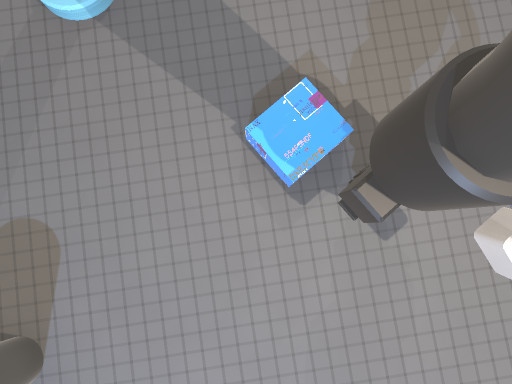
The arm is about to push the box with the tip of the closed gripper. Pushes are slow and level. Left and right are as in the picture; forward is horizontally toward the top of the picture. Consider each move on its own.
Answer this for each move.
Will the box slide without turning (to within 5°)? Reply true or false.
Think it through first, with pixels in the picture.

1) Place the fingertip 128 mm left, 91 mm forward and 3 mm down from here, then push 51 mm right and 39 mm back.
Center of mass: [296, 134]
Path: [239, 94] to [288, 130]
The line of the push goes through the center of mass.
That leaves almost no lever to turn it.
Answer: true

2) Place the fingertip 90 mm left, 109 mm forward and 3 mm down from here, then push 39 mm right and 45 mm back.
Center of mass: [296, 134]
Path: [275, 78] to [312, 119]
Looking along the push, its line passes 25 mm left of the center of mass.
Pushing on the left turns it clockwise.
Answer: false
